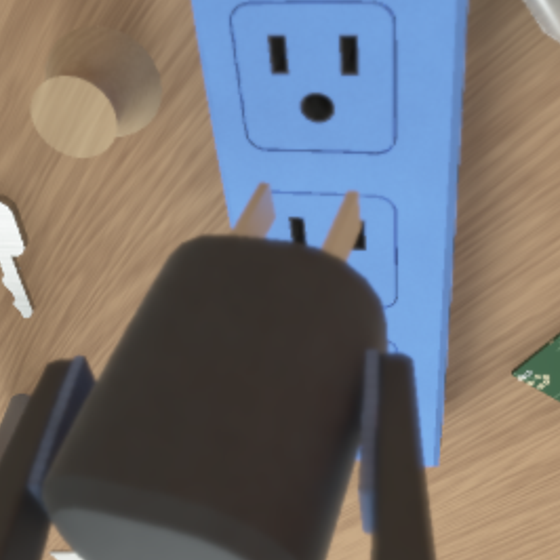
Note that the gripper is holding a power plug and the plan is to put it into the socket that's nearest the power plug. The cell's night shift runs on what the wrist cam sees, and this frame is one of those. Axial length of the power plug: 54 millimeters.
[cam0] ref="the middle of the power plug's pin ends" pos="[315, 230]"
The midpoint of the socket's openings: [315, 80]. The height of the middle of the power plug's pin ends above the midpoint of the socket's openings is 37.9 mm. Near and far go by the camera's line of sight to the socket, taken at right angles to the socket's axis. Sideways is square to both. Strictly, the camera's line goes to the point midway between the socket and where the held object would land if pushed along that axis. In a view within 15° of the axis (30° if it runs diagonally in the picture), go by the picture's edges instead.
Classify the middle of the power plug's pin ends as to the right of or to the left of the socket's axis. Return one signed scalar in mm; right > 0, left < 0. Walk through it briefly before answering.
Leading end at [315, 230], socket at [315, 80]
Gap along the axis ≈ 37.9 mm
Pushed straight in, it lands at [356, 104]
Its miss has a component of 47.4 px right
Scale that way ≈ 5.51 px/mm
Offset = 47.4 / 5.51 = 8.6 mm
Final answer: 8.6
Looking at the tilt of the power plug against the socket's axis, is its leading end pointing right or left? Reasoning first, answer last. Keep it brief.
Leading end at [315, 230]
50 mm back along its center line: [181, 538]
If it were straight, that would be at [227, 539]
The difference has a component of 42.9 px left
At about 9.48 px/mm, that's 42.9 / 9.48 = 4.5 mm
Its tail end leans asin(4.5 / 50) = 5° that way, so its leading end points right
Final answer: right
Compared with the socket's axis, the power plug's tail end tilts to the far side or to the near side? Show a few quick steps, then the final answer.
If it were straight, the power plug would be seen about 40° from end-on
It's seen about 45° from end-on
Its tail end leans 45 - 40 = 5° to the far side, so its leading end points to the near side
Final answer: far side
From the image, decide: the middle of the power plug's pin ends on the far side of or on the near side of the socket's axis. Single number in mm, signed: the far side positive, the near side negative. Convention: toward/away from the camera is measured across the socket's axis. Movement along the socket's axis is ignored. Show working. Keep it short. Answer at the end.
Leading end at [315, 230], socket at [315, 80]
Gap along the axis ≈ 37.9 mm
Pushed straight in, it lands at [356, 104]
Its miss has a component of 9.1 px to the far side
Scale that way ≈ 4.72 px/mm
Offset = 9.1 / 4.72 = 1.9 mm
Final answer: 1.9
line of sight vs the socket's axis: 29°
